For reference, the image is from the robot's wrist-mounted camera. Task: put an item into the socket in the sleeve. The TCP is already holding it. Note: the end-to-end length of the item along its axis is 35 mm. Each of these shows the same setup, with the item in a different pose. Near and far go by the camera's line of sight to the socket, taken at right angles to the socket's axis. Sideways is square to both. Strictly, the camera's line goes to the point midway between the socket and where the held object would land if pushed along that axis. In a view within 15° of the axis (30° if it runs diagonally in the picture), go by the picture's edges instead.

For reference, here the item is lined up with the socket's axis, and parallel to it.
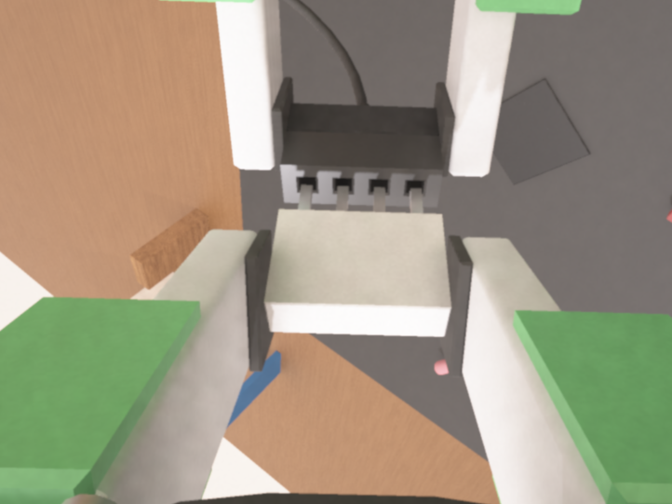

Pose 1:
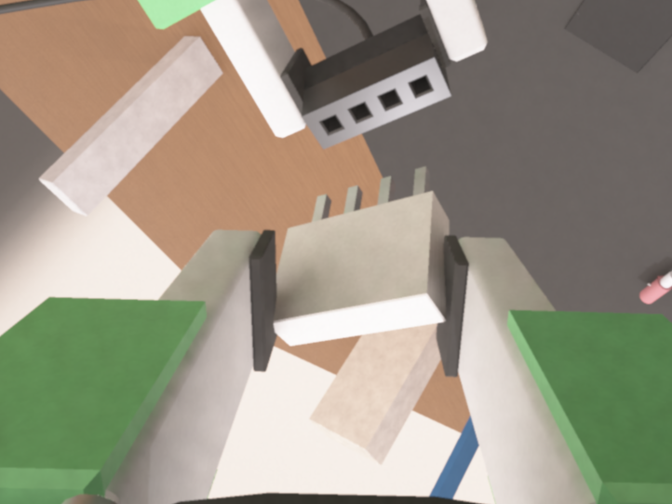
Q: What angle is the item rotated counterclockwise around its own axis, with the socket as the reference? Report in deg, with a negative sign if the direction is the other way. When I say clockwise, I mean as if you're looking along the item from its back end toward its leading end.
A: 0

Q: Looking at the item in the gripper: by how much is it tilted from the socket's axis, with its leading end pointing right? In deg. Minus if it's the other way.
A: 7

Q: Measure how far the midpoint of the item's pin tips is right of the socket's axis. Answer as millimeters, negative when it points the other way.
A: -1.5

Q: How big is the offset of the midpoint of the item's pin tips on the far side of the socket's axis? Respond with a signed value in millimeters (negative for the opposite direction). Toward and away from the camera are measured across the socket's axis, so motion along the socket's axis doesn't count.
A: 3.1

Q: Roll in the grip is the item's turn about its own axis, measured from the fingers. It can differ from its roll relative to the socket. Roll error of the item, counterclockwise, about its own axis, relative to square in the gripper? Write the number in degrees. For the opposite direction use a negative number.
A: 28

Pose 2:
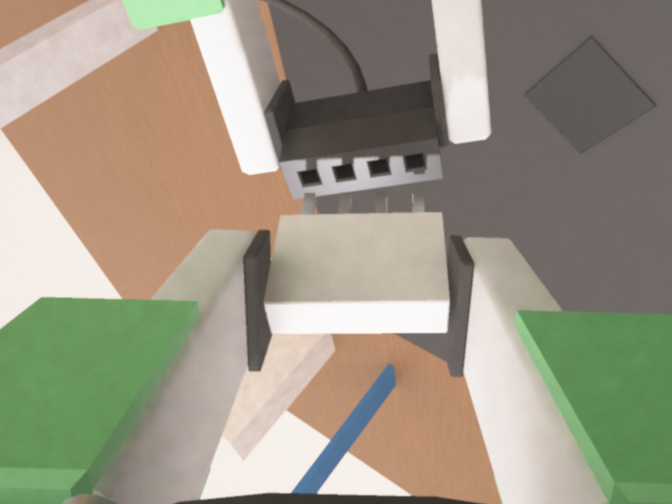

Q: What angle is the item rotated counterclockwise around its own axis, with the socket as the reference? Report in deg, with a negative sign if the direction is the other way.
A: -8

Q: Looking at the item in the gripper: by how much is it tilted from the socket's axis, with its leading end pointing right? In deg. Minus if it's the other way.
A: 1

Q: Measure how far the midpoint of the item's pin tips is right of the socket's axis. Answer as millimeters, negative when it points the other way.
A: 0.7

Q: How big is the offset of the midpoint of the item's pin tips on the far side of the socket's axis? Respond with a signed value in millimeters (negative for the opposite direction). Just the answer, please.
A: 3.5

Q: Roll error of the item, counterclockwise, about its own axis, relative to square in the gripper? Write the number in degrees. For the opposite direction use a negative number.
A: 5

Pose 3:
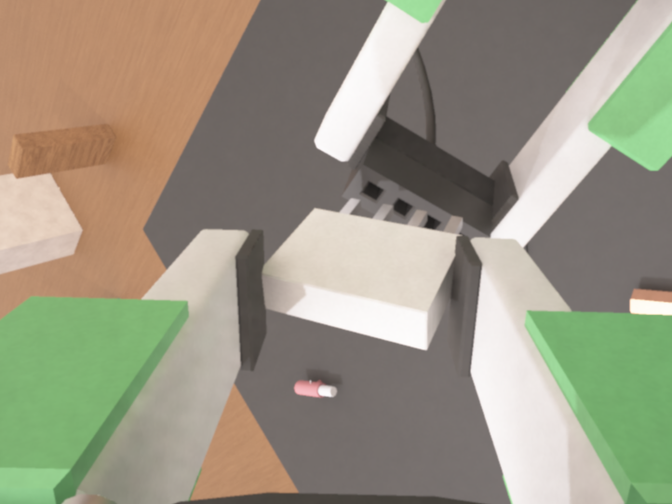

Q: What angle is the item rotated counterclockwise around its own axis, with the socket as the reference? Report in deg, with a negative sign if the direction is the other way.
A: 33

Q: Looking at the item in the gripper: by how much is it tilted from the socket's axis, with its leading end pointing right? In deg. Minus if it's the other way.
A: 12

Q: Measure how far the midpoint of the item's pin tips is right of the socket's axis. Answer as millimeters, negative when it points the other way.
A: -2.7

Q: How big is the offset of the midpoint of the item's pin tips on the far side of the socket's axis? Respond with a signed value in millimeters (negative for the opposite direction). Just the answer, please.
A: -5.8

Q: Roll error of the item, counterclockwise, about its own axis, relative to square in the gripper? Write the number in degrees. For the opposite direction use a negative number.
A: 5

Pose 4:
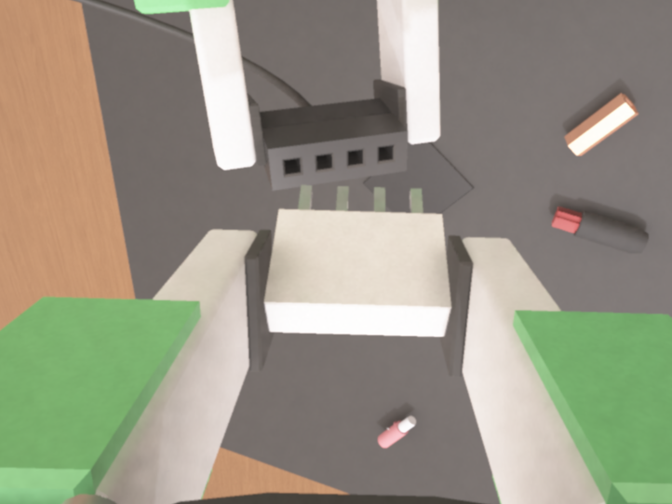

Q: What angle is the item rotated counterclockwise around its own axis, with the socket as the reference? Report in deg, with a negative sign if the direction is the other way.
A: 0

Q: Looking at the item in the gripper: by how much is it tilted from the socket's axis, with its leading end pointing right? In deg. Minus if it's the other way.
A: 21

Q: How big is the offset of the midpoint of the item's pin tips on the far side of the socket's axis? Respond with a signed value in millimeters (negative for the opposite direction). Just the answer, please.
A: -1.9

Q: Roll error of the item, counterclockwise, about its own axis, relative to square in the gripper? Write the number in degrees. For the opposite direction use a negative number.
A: 0

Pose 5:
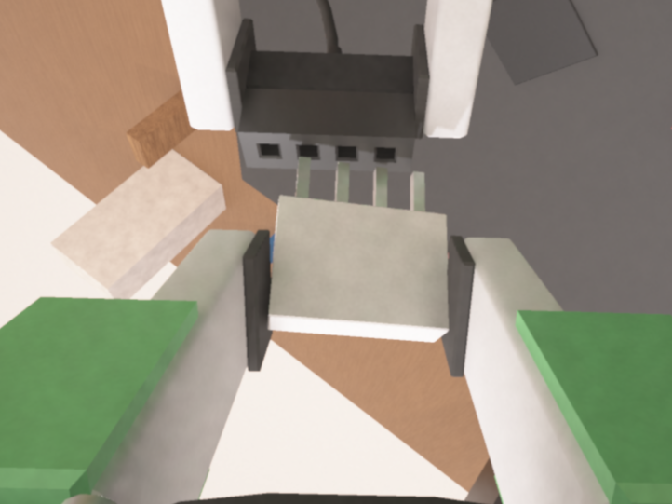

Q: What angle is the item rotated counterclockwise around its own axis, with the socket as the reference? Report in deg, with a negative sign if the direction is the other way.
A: -10

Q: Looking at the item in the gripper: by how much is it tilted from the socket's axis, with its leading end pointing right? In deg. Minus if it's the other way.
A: 0

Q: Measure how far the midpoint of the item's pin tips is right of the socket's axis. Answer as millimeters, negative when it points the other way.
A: 7.2

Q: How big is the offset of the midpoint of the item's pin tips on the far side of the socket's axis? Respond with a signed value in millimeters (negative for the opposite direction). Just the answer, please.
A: 1.9

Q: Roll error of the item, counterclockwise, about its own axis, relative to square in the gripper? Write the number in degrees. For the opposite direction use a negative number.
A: -10

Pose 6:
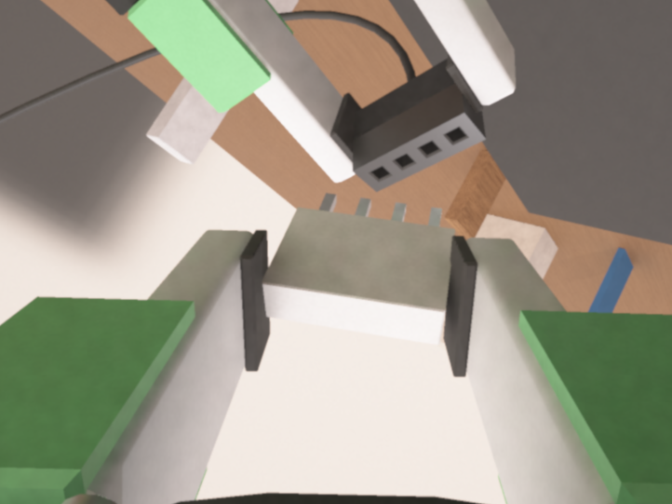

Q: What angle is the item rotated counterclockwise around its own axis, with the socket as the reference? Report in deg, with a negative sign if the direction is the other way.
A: -38

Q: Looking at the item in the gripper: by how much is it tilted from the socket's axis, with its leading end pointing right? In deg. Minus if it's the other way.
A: 9

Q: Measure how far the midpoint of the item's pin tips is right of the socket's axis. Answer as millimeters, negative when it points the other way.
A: -8.5

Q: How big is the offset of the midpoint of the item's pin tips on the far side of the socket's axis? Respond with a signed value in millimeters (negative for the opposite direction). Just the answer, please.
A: -12.0

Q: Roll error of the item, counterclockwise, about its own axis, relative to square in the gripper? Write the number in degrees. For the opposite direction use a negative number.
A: 0

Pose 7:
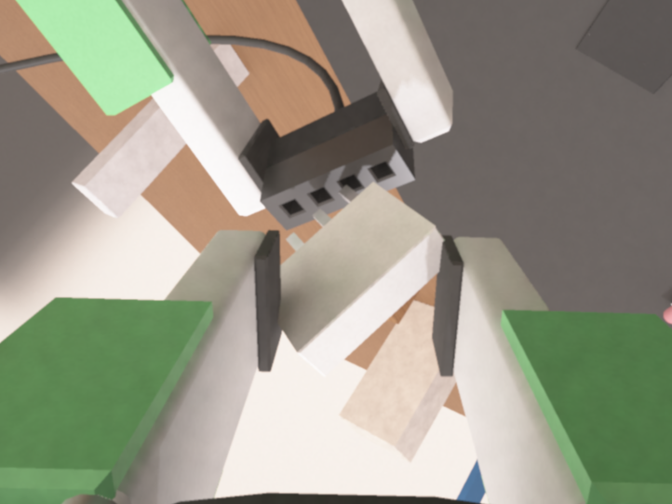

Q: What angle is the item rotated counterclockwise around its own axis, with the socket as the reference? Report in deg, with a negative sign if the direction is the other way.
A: 0

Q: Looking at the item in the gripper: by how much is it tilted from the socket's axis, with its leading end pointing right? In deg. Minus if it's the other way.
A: -26

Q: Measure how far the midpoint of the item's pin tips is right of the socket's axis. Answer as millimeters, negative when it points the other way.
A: -5.9

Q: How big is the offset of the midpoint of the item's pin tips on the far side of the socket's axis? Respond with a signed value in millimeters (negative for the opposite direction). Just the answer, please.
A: 4.7

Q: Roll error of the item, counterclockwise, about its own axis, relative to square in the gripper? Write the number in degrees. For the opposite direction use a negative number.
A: 36
